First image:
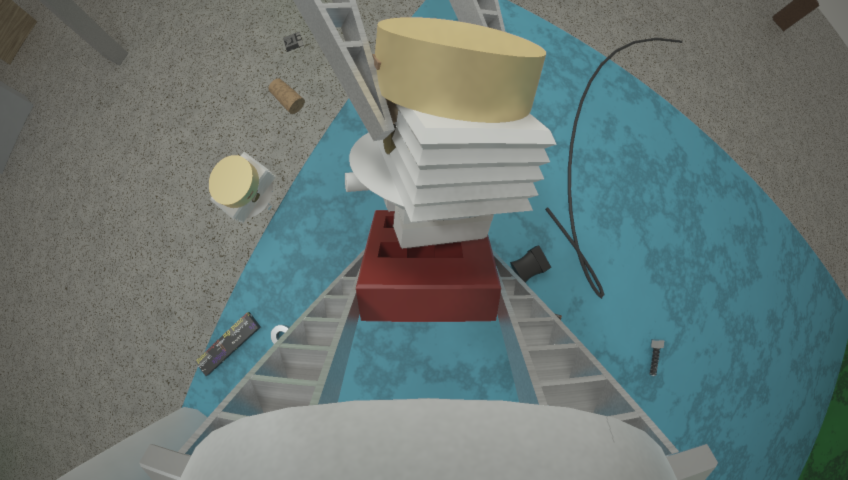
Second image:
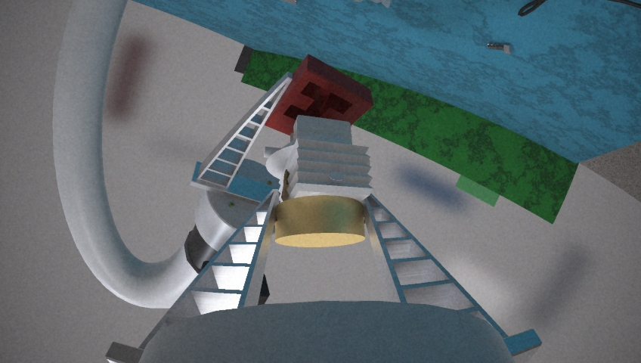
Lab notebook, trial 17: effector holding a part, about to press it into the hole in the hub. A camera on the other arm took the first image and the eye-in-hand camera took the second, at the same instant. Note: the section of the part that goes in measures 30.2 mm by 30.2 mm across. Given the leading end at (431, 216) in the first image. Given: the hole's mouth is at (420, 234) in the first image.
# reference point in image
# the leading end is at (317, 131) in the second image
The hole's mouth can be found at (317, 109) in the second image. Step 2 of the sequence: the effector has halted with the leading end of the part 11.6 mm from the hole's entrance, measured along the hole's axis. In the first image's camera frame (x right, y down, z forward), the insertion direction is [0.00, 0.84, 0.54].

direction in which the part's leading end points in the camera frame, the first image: [-0.13, 0.74, 0.66]

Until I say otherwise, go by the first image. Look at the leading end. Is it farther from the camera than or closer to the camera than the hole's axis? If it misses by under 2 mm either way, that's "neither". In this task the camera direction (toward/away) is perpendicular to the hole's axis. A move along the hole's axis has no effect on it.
closer

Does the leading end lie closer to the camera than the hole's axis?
yes

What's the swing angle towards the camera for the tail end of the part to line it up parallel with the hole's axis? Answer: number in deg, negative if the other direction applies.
-8.9
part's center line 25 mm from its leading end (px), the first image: (441, 154)

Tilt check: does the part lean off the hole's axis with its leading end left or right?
left
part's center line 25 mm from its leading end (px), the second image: (318, 170)
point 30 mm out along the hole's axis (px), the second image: (317, 147)

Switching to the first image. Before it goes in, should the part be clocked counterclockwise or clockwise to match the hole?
clockwise

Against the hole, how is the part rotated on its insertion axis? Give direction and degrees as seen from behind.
Anticlockwise 18.2°
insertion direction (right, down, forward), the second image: [-0.01, -0.85, 0.53]
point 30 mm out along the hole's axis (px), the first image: (420, 161)
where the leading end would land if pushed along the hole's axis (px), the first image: (430, 243)

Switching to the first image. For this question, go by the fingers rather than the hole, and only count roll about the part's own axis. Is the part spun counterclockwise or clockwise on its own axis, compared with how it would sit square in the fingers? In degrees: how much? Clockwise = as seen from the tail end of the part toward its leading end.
16.2° clockwise
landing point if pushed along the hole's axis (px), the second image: (317, 117)
